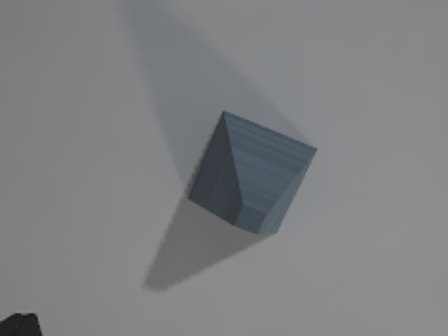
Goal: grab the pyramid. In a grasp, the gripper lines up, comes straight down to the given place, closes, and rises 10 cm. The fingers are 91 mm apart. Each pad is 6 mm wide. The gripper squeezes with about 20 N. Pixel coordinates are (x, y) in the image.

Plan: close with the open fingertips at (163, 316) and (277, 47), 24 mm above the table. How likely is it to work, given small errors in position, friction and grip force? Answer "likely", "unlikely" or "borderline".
borderline
